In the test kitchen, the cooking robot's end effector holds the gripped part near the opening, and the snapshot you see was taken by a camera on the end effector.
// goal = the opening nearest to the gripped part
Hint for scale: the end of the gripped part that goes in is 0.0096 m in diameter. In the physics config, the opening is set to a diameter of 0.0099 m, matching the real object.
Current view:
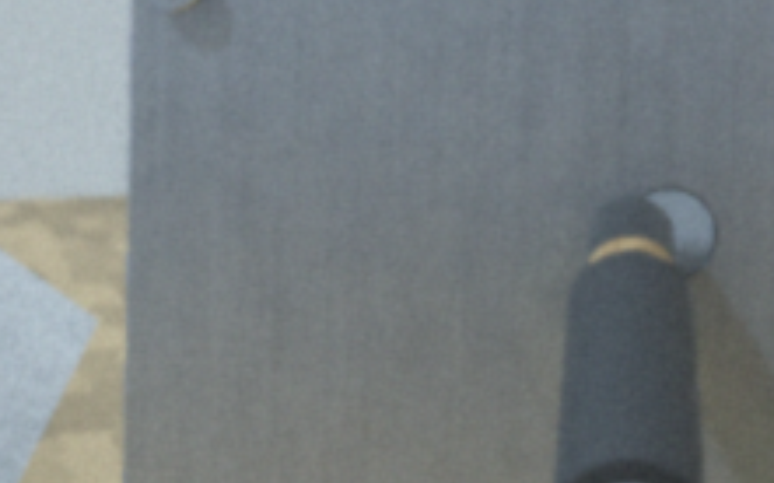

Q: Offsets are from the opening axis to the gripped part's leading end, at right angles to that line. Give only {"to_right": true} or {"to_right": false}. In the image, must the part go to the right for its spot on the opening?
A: {"to_right": true}
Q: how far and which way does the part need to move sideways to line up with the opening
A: 4 mm right
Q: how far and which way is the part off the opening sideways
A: 4 mm left
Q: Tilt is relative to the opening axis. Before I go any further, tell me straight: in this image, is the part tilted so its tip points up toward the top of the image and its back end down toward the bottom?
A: Yes
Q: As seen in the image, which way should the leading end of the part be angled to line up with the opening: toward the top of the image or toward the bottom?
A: bottom
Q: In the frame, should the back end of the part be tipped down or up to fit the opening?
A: up
